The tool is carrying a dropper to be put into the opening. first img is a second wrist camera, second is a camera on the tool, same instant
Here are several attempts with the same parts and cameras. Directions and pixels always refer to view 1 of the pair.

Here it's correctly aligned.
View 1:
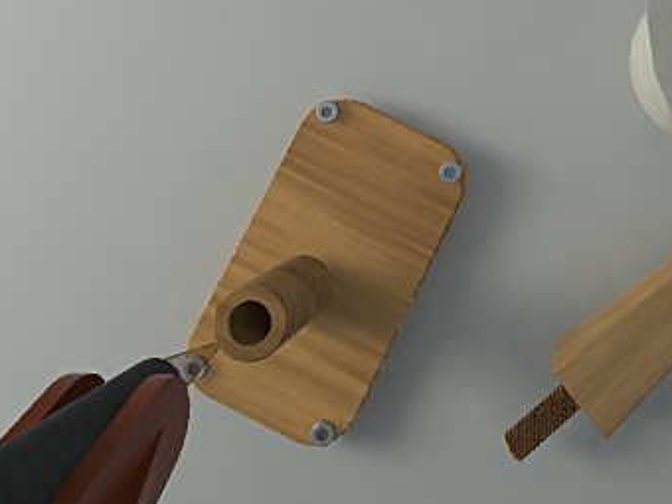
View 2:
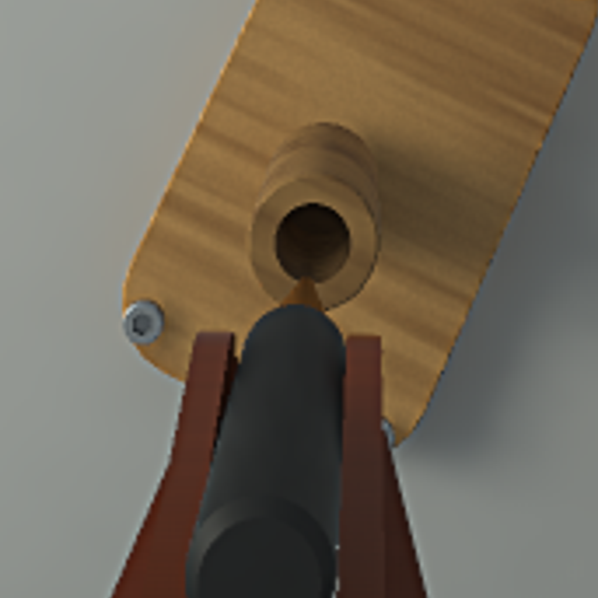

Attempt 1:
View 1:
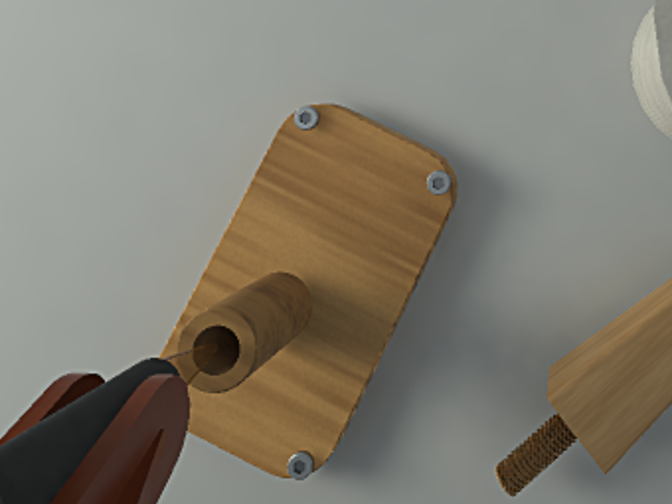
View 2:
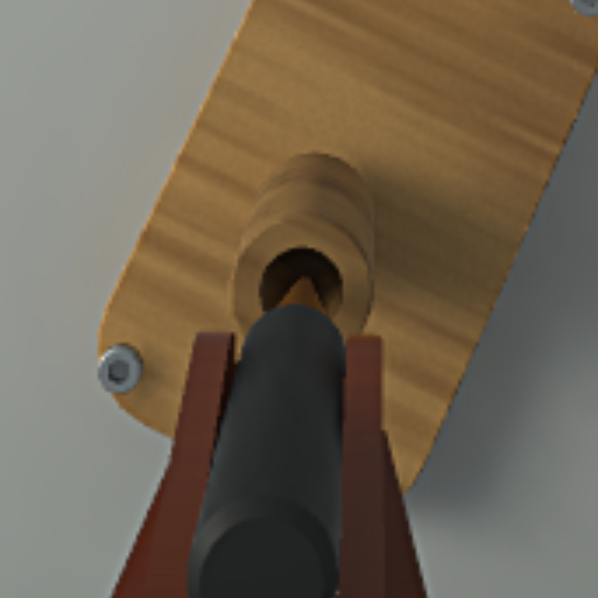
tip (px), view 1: (213, 347)
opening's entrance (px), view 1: (216, 350)

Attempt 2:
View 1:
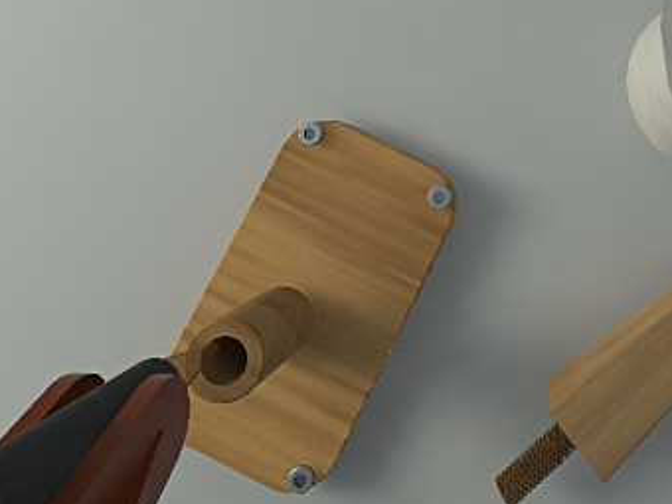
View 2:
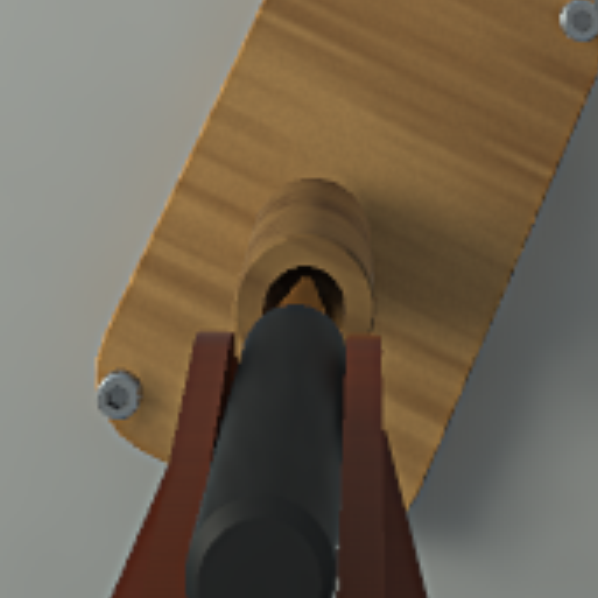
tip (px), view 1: (214, 347)
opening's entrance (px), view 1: (223, 360)

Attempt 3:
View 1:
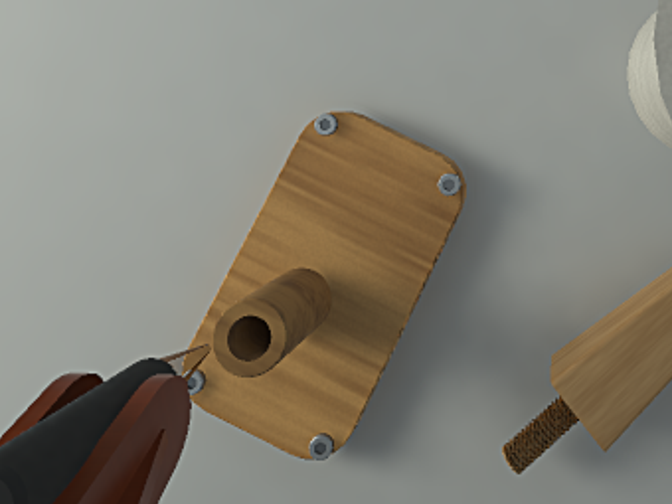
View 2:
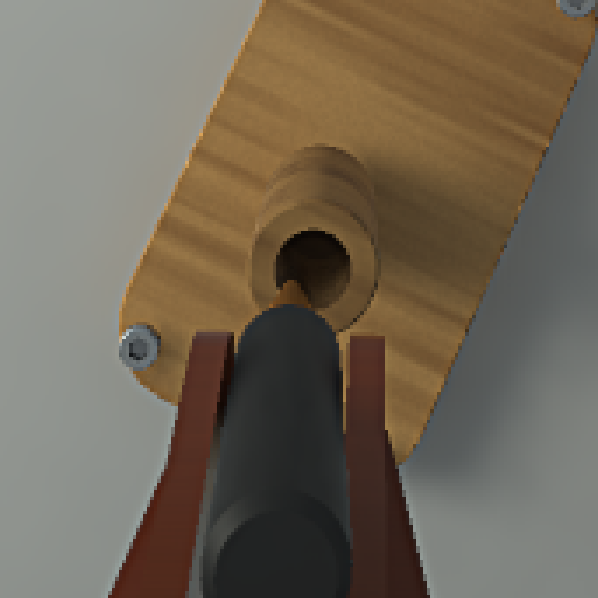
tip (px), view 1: (206, 348)
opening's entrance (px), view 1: (249, 338)

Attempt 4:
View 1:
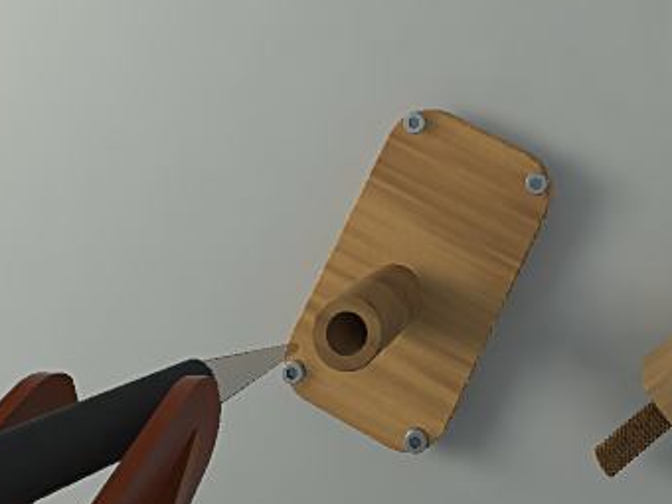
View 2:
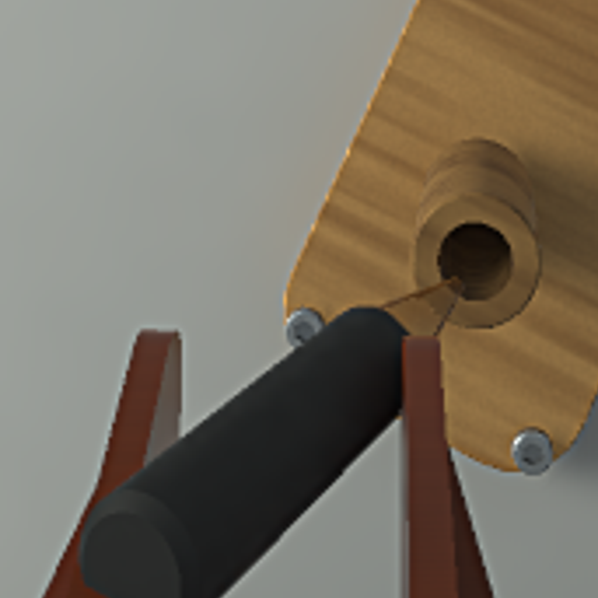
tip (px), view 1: (295, 347)
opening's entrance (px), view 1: (346, 333)
